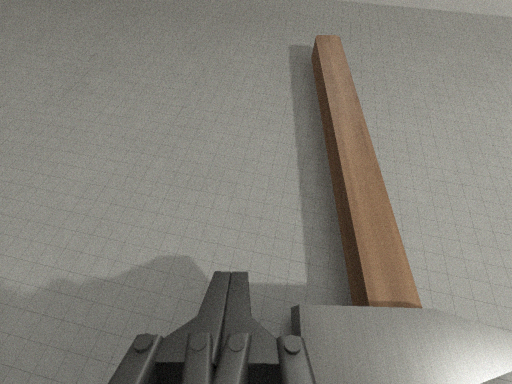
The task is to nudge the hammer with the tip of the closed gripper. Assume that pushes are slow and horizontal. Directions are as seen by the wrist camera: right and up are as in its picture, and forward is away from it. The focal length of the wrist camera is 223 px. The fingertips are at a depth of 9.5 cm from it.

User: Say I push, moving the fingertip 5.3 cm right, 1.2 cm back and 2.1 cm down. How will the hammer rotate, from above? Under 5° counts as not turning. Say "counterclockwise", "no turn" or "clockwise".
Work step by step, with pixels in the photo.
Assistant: The push goes from (231, 292) to (370, 363).
In the photo, it goes mostly right.
The center of mass is at (379, 298). Projected to the push's height, it's at (383, 297).
The push's line passes below the center of mass.
Pushing right, below the center of mass, turns it counterclockwise.
Answer: counterclockwise

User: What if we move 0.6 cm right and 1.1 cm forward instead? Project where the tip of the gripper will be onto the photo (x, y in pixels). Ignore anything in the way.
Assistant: (247, 282)
